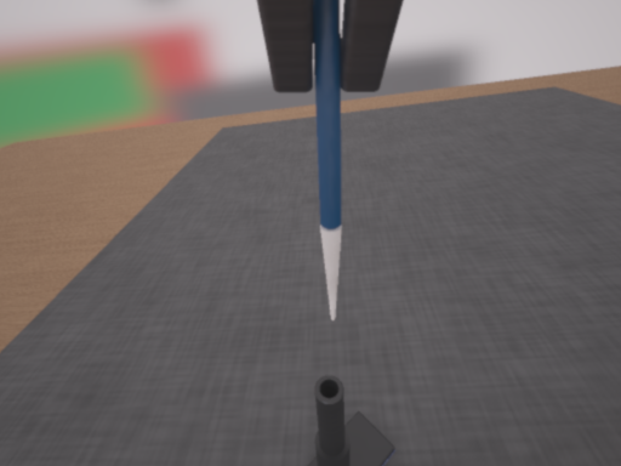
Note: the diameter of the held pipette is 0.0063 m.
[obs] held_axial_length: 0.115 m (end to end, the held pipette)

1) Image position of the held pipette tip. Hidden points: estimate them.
x=333, y=318
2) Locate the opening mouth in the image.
x=329, y=388
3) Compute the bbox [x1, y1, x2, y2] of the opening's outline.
[319, 379, 338, 398]
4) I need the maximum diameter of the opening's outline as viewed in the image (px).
20 px
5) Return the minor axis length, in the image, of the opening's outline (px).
19 px
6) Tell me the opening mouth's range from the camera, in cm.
16.1 cm
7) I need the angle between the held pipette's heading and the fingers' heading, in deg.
23°
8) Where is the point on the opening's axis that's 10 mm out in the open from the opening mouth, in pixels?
x=328, y=372
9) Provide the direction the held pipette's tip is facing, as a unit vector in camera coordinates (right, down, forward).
[0.05, 0.89, 0.45]
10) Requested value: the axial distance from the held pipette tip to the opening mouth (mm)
38.3 mm
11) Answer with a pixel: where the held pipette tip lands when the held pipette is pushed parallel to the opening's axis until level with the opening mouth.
x=336, y=386
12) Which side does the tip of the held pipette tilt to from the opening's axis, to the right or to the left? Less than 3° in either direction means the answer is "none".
none
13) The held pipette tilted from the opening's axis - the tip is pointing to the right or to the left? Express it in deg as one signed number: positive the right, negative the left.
-1
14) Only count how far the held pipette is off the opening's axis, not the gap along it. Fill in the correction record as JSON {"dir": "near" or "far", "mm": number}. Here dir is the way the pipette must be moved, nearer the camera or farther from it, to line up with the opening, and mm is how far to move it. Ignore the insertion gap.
{"dir": "near", "mm": 0.9}
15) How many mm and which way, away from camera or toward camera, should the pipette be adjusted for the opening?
0.9 mm toward the camera.
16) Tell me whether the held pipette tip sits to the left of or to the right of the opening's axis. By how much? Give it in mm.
right, 2.8 mm
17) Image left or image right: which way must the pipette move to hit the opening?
Image left
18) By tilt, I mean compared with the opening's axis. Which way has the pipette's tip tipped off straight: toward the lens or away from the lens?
Toward the lens, by 2°.
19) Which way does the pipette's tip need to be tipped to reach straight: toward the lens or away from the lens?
Away from the lens, by 2°.
